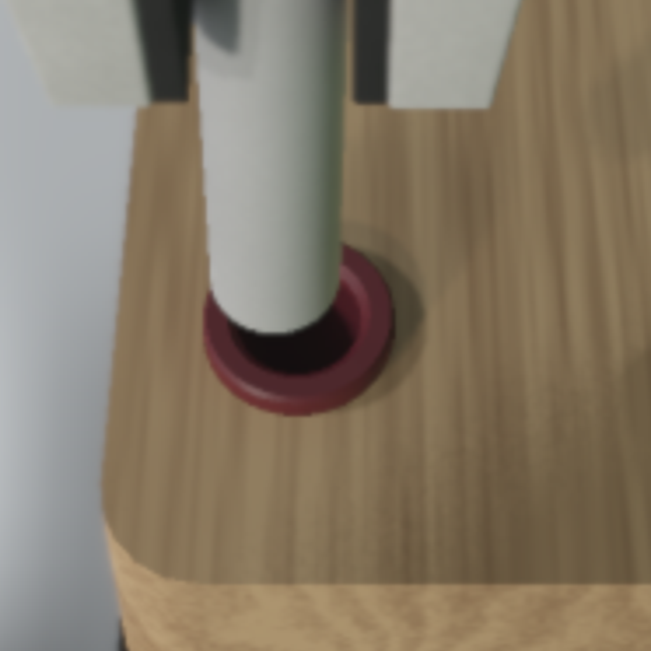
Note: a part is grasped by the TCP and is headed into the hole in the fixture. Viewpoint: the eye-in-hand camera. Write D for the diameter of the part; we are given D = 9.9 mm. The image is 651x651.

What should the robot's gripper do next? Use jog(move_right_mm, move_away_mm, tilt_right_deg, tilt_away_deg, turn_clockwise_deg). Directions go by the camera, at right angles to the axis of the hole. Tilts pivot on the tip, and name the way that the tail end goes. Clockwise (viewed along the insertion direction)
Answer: jog(1.8, 10.1, -1, 2, 0)
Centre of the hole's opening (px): (298, 313)
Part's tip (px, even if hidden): (275, 279)
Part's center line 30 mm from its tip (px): (272, 53)
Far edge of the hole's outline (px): (296, 260)
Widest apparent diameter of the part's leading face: 108 px
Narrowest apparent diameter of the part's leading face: 95 px
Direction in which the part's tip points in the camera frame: [-0.04, 0.65, 0.76]
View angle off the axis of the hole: 31°
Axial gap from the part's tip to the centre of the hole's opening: 22.3 mm
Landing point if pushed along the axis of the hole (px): (281, 418)
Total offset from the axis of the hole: 10.2 mm
